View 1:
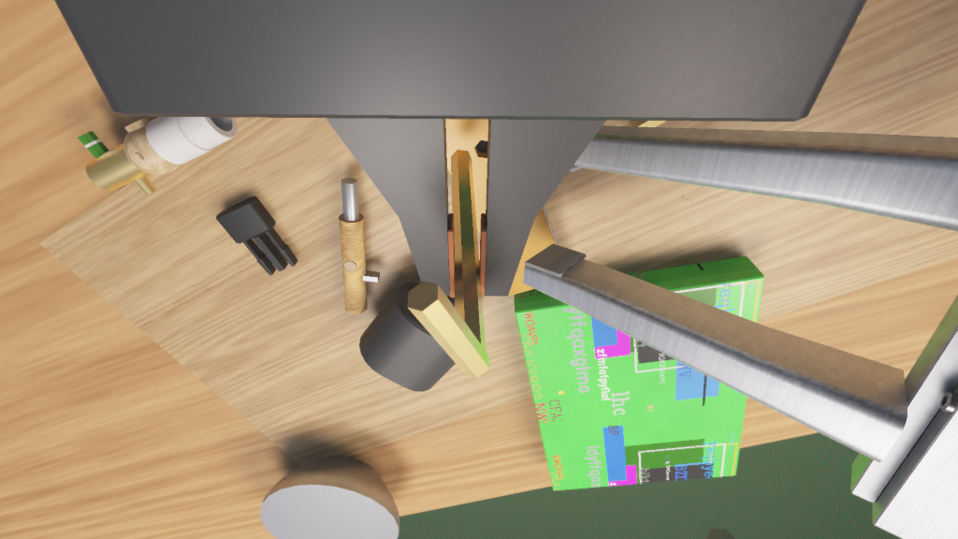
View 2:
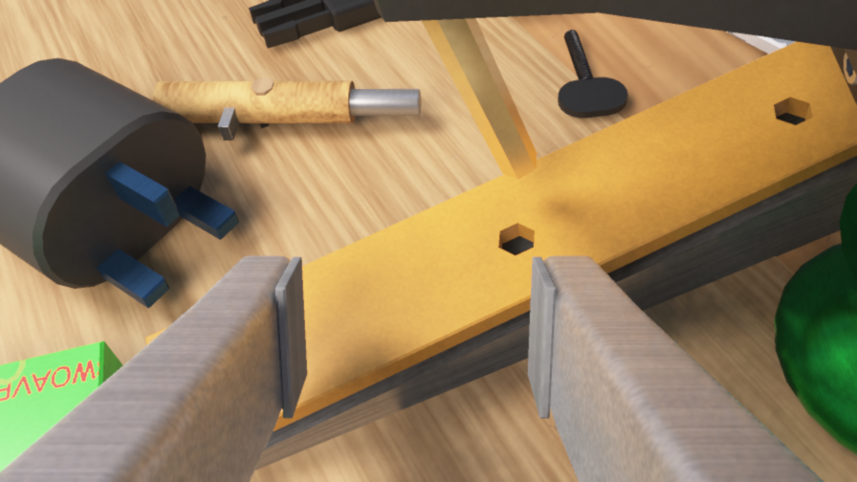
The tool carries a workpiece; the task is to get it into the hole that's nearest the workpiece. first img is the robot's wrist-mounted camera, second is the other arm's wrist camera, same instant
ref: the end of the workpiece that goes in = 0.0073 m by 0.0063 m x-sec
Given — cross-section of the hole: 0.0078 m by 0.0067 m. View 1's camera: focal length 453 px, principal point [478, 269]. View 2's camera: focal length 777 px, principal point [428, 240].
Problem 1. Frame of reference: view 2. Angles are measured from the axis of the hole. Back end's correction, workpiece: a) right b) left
a
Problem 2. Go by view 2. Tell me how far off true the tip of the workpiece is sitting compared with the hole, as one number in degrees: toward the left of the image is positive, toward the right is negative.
-11°
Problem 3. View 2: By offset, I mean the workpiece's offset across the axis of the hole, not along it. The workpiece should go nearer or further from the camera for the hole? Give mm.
Nearer, 8.2 mm.
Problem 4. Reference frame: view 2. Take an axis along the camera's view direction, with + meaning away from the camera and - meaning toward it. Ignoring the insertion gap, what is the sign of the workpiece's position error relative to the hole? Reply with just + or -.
+
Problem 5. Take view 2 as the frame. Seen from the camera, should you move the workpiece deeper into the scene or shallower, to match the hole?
Shallower
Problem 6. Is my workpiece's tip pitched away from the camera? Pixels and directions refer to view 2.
Yes.
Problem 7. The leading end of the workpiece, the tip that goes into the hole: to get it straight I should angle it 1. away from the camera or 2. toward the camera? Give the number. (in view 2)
2
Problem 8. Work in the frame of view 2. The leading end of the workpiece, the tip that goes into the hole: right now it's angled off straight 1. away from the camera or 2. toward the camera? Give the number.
1
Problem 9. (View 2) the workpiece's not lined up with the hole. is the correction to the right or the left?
to the left
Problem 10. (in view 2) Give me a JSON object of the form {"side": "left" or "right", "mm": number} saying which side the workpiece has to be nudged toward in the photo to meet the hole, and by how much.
{"side": "left", "mm": 2.8}
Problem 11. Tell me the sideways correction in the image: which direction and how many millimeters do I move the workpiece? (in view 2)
Left, 2.8 mm
